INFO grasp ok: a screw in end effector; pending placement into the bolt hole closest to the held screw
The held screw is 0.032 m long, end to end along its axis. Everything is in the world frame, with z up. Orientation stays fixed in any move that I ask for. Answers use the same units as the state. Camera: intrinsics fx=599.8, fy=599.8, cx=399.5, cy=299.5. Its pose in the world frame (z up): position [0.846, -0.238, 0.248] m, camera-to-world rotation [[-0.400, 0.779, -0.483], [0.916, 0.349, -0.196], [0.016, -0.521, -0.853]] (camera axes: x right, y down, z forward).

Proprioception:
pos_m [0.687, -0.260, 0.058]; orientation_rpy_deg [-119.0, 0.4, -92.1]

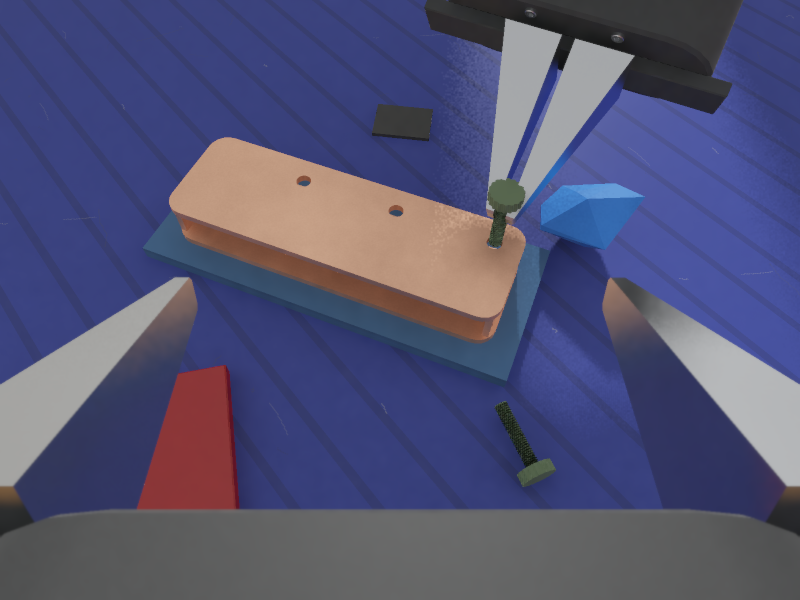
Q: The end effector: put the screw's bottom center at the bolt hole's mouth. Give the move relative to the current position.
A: [0.000, 0.000, 0.000]
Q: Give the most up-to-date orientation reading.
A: [-119.0, 0.4, -92.1]
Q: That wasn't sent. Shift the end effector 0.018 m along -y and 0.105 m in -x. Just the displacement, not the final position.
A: [-0.105, -0.018, 0.000]
